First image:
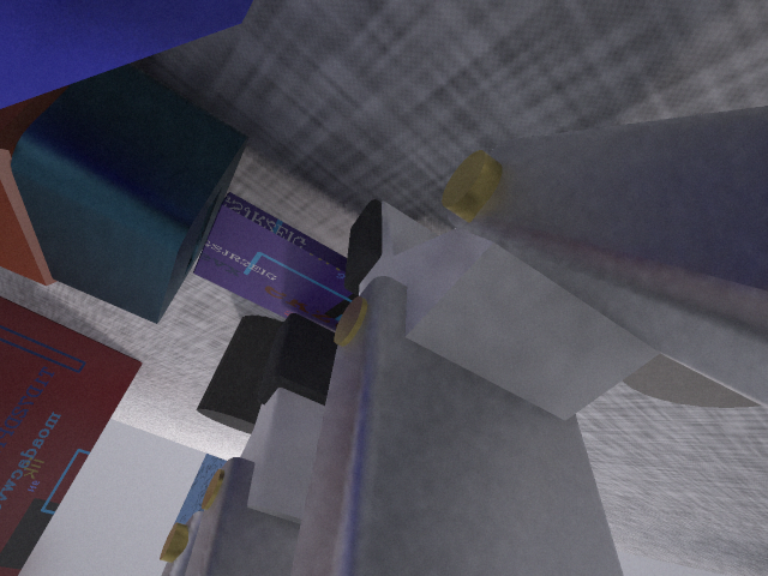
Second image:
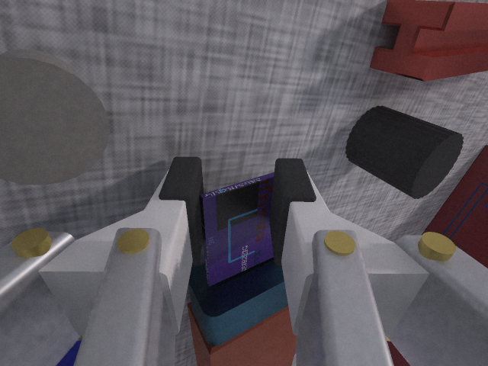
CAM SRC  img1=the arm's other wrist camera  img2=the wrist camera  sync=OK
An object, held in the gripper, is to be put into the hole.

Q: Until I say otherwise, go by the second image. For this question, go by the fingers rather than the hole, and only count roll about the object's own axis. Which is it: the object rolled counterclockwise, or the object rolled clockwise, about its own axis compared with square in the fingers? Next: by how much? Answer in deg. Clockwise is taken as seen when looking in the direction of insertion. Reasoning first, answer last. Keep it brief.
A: Across its leading end, its midline runs from [208, 284] to [275, 253]
Square in the fingers, that would run from [204, 267] to [282, 268]
So it's rolled about 29° counterclockwise
Final answer: Counterclockwise, 29°
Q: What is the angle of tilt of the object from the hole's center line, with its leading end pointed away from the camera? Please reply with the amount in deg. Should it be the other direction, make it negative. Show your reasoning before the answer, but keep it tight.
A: If it were straight, the object would be seen about 38° from end-on
It's seen about 38° from end-on
Its rear end leans 38 - 38 = 0°
Final answer: 0
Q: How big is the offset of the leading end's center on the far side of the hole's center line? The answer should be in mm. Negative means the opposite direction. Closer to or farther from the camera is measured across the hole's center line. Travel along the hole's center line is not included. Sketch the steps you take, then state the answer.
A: The second image: leading end at [243, 267], hole at [249, 265]
The first image: leading end at [207, 238], hole at [199, 238]
Let g be the gap along the axis, d the offset away from the second image's camera, and s the offset to the right in the second image
s ≈ -1.8 mm
In the second image it looks -0.8 mm out along the axis: 0.63 g + 0.78 d + 0.01 s = -0.8
In the first image it looks 0.9 mm out along the axis: 1.0 g + 0.06 d + 0.04 s = 0.9
Solving: g = 1.1 mm, d = -1.9 mm
Final answer: -1.9
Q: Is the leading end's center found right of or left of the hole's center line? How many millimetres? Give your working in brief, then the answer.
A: Leading end at [243, 267], hole at [249, 265]
Gap along the axis ≈ 1.0 mm
Pushed straight in, it lands at [243, 269]
Its miss has a component of 5.8 px left
Scale that way ≈ 3.19 px/mm
Offset = 5.8 / 3.19 = 1.8 mm
Final answer: Left, 1.8 mm
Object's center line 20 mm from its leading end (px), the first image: [329, 301]
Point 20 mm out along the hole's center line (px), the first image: [318, 300]
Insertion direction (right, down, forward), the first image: [-0.83, -0.46, -0.33]
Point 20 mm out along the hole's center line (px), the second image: [252, 218]
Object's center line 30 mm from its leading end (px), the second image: [246, 189]
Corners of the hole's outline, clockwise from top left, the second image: [211, 278], [278, 247], [284, 253], [216, 286]
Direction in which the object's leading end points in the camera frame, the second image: [-0.02, 0.82, 0.57]
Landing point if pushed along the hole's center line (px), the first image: [200, 234]
